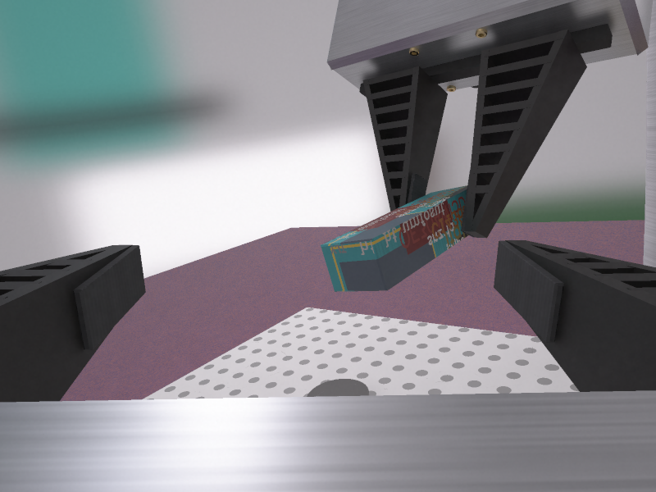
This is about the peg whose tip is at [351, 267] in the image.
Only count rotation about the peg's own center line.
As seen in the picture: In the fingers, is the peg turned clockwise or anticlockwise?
Anticlockwise
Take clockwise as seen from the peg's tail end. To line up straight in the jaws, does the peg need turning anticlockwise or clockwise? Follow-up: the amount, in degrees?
Anticlockwise, 8°
